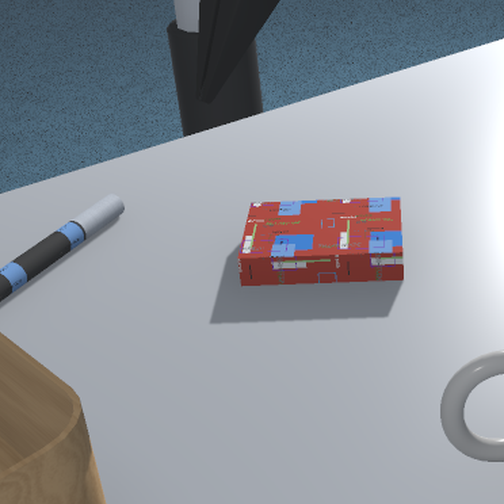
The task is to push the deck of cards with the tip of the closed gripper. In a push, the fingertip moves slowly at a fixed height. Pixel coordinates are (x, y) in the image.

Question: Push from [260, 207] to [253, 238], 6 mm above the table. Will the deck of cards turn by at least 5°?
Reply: Yes
